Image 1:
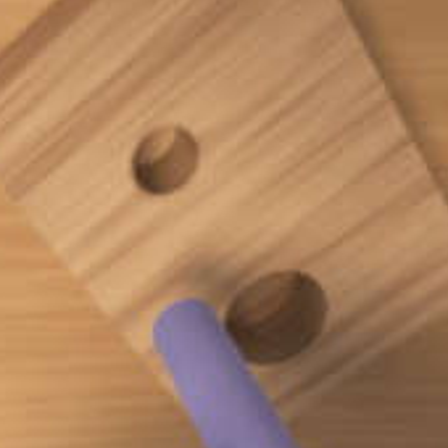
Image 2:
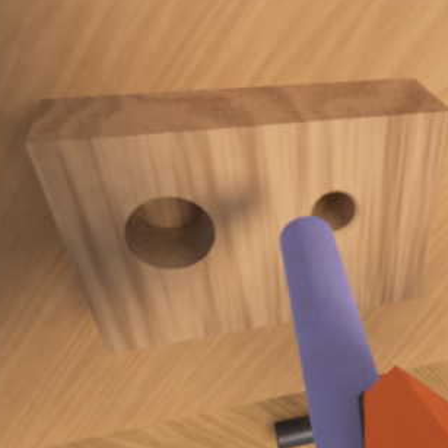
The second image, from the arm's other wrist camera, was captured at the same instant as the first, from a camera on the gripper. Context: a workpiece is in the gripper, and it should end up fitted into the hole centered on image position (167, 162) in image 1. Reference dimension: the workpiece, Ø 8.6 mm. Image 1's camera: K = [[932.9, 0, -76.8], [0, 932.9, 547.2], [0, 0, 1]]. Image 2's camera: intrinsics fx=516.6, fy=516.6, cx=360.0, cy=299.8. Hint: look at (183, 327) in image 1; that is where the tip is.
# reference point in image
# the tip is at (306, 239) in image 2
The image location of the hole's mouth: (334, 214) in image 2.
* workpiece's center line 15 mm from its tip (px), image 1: (217, 388)
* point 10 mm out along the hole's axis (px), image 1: (183, 184)
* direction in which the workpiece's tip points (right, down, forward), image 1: [-0.08, -0.68, 0.73]
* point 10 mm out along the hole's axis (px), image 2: (348, 240)
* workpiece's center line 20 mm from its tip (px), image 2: (327, 324)
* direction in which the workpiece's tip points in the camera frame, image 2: [-0.21, -0.64, 0.74]
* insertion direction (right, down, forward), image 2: [-0.31, -0.63, 0.71]
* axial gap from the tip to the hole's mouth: 22.6 mm
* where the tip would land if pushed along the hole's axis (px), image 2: (279, 174)
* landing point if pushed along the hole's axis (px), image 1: (148, 264)
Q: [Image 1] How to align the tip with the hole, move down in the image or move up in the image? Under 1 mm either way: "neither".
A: up
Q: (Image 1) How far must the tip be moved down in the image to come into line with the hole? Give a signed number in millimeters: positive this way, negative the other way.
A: -15.1
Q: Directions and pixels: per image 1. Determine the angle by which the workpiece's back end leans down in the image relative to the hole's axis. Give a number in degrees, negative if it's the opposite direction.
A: 4.7
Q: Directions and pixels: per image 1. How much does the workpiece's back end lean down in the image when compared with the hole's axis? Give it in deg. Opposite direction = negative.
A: 4.7
